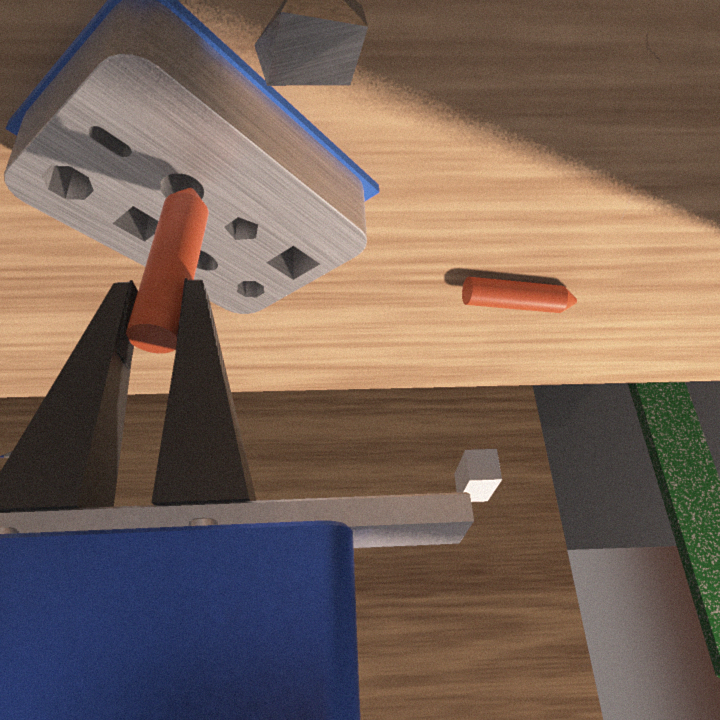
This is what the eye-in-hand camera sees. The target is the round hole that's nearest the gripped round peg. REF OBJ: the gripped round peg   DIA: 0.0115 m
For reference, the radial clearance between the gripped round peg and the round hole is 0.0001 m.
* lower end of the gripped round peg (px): (190, 191)
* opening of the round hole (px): (182, 189)
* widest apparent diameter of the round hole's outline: 45 px
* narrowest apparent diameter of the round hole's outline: 30 px
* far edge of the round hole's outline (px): (180, 204)
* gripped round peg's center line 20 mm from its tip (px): (176, 245)
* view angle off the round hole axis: 46 deg
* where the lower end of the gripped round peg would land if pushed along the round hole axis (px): (191, 185)

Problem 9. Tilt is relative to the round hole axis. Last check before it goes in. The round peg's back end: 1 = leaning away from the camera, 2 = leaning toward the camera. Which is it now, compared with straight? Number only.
2

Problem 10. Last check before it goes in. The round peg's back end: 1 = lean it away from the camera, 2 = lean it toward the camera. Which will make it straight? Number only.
1

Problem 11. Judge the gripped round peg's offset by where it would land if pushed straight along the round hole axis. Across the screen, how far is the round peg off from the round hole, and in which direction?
2.3 mm to the right

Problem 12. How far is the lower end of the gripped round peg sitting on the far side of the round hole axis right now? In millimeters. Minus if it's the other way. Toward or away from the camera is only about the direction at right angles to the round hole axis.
-2.2

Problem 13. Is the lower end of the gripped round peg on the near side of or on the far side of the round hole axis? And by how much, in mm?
near side, 2.2 mm
